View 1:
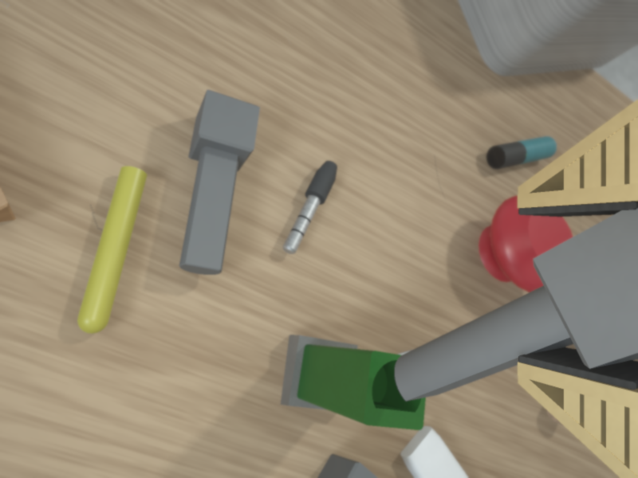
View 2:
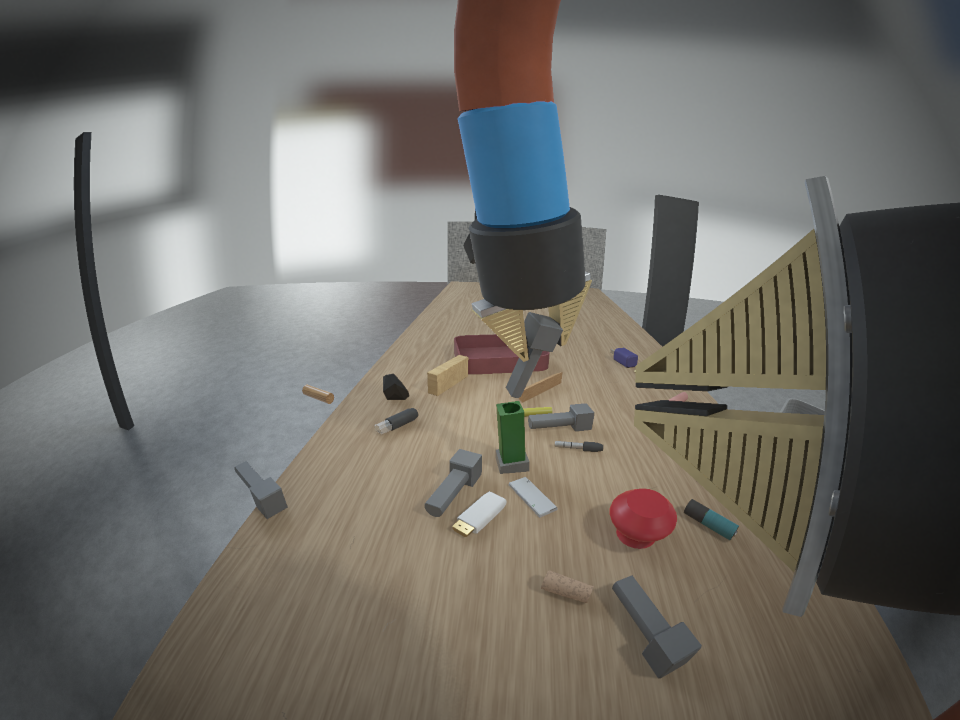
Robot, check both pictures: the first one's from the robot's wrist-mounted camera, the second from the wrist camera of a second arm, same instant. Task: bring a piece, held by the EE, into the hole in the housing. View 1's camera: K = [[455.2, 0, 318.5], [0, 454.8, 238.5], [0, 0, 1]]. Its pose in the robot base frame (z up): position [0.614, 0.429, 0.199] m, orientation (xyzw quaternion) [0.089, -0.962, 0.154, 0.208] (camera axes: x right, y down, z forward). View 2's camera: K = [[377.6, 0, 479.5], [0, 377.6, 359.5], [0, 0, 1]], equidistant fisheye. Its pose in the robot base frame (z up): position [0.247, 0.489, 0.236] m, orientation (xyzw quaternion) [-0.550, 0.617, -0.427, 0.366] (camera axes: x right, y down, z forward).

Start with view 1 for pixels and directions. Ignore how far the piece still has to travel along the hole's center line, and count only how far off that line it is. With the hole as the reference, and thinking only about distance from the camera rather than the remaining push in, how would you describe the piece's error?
Closer to the camera than the target

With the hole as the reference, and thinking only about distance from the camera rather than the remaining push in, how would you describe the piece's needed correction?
Further from the camera

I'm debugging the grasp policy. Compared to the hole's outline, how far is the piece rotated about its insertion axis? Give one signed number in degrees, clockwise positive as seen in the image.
-13°

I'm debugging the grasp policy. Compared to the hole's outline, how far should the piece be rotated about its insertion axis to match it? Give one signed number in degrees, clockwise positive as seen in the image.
13°

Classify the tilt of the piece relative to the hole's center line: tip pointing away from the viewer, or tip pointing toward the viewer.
Toward

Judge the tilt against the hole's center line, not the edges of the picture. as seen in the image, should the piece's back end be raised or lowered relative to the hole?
it should be lowered.

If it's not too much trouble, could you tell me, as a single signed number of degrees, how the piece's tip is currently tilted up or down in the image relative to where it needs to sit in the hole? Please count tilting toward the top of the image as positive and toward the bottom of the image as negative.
-24°
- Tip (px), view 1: (415, 381)
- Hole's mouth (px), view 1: (397, 390)
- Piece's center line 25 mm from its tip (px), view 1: (487, 351)
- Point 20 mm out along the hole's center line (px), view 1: (440, 400)
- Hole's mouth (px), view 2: (509, 408)
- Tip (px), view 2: (512, 392)
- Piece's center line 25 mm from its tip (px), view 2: (523, 368)
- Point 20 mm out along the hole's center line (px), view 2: (508, 387)
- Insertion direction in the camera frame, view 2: [0.08, 0.92, 0.38]
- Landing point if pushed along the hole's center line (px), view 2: (513, 405)
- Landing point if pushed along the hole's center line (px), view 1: (389, 376)
